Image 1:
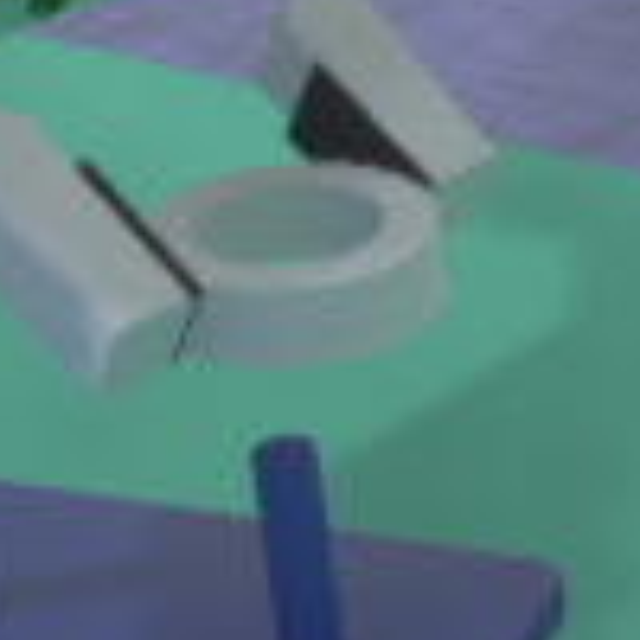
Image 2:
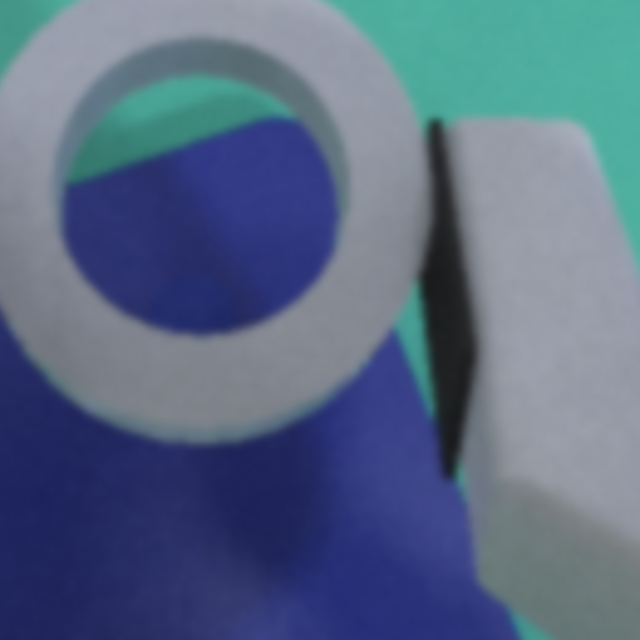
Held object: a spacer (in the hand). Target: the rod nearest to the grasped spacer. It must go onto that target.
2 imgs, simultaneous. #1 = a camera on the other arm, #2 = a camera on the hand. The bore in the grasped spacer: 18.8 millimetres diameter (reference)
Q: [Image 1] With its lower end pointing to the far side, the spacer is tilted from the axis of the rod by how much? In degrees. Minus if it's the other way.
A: -2
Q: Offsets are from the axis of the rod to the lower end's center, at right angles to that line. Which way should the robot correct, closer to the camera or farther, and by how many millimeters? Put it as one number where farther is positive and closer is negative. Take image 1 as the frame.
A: +2.7 mm
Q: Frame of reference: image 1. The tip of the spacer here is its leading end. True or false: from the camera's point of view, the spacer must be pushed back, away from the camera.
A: True
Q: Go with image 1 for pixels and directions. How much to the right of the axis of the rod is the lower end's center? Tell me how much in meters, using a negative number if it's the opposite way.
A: 0.0031
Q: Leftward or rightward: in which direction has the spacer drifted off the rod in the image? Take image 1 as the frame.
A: Rightward
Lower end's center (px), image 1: [295, 301]
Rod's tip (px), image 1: [283, 452]
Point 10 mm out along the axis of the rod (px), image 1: [271, 365]
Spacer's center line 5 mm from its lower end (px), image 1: [290, 255]
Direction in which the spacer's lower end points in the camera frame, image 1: [0.05, 0.89, 0.44]
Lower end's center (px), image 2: [199, 211]
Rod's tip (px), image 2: [194, 321]
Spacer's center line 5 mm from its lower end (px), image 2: [200, 192]
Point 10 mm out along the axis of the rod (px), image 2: [202, 296]
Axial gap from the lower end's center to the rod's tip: 0.0181 m
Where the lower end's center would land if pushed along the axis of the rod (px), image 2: [186, 266]
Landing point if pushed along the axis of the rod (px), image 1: [316, 461]
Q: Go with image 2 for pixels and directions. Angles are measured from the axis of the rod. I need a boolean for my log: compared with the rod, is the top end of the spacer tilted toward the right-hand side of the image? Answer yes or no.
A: no
